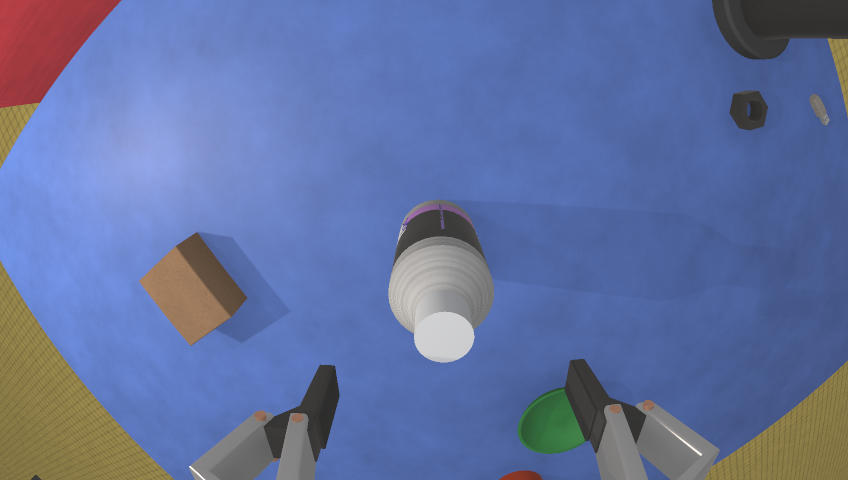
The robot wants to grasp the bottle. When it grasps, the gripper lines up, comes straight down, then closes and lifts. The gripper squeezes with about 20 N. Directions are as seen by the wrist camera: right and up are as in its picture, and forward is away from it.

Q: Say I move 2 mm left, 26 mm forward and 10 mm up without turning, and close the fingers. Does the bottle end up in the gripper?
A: Yes

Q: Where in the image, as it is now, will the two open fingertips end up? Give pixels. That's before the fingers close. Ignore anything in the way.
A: (343, 345) and (548, 341)

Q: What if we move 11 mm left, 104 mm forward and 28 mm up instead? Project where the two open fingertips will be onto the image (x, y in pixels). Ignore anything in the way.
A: (350, 292) and (503, 290)

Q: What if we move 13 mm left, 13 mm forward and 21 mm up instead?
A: (315, 330) and (535, 328)

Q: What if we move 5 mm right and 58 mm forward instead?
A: (364, 349) and (543, 345)

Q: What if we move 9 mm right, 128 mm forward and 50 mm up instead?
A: (382, 258) and (524, 256)

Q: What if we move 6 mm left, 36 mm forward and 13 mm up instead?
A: (338, 336) and (535, 333)

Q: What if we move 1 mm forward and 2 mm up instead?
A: (337, 376) and (566, 371)

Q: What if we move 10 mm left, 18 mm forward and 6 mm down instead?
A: (325, 379) and (535, 377)
